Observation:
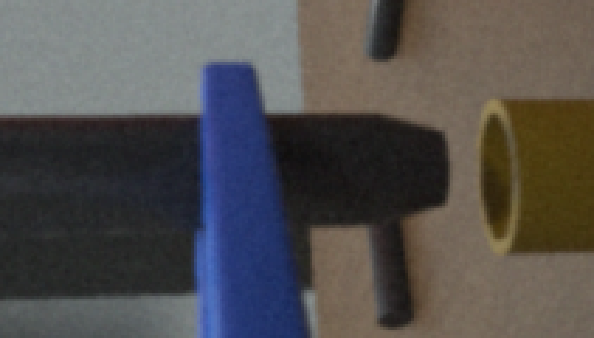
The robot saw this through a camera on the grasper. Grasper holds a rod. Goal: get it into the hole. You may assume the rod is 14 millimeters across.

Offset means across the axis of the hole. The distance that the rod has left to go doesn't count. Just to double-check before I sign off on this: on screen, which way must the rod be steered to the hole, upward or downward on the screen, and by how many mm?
Downward, 1.2 mm
